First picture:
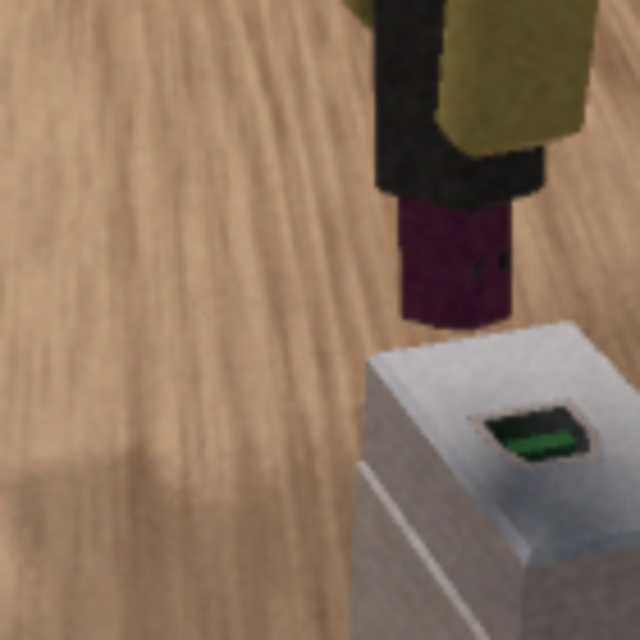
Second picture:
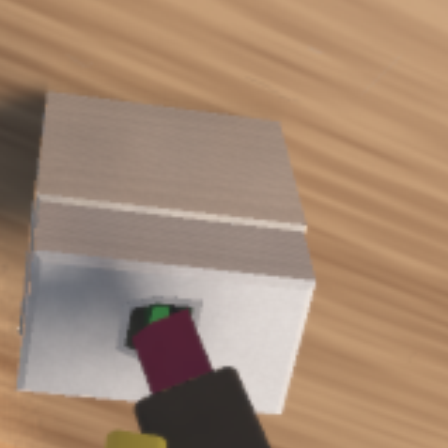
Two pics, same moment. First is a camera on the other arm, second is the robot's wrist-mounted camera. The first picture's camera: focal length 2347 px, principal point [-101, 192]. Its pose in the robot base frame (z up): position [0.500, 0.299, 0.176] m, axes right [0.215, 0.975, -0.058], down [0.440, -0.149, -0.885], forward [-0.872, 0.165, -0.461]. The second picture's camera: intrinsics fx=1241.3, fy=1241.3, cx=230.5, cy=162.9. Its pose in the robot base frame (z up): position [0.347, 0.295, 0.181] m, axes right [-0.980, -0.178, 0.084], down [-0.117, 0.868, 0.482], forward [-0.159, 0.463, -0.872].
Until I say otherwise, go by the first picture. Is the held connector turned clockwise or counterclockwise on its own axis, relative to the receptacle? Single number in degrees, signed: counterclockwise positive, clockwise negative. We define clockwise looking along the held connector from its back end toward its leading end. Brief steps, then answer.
Across its leading end, its midline runs from [429, 309] to [490, 326]
Matched to the receptacle, that would run from [442, 306] to [476, 329]
So it's rolled about 25° counterclockwise
Answer: 25
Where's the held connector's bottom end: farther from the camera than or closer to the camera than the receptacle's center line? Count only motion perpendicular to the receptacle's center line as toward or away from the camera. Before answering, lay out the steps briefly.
The first picture: leading end at [459, 317], receptacle at [541, 435]
The second picture: leading end at [166, 341], receptacle at [158, 330]
Let g be the gap along the axis, d the offset away from the first picture's camera, and s the offset to the right in the first picture
s ≈ -8.2 mm
In the first picture it looks 9.9 mm out along the axis: 0.84 g + 0.55 d + 0.01 s = 9.9
In the second picture it looks 0.9 mm across the axis (right is positive): 0.78 d - 0.62 s = 0.9
Solving: g = 15.4 mm, d = -5.4 mm
Answer: closer
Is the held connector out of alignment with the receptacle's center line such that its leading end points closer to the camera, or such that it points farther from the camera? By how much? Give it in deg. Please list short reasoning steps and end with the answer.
If it were straight, the held connector would be seen about 59° from end-on
It's seen about 72° from end-on
Its back end leans 72 - 59 = 13° farther from the camera, so its leading end points closer to the camera
Answer: closer, 13°
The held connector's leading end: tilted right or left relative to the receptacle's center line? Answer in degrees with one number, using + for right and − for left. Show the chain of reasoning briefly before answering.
Leading end at [459, 317]
10 mm back along its center line: [459, 212]
If it were straight, that would be at [465, 221]
The difference has a component of 7.0 px left
At about 11.41 px/mm, that's 7.0 / 11.41 = 0.6 mm
Its back end leans asin(0.6 / 10) = 3° that way, so its leading end points right
Answer: 3
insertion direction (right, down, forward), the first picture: [0.06, 0.89, 0.46]
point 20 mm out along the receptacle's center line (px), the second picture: [163, 431]
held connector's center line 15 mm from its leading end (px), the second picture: [200, 431]
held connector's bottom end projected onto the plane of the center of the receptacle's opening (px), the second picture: [161, 268]
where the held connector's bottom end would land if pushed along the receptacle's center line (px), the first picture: [450, 458]
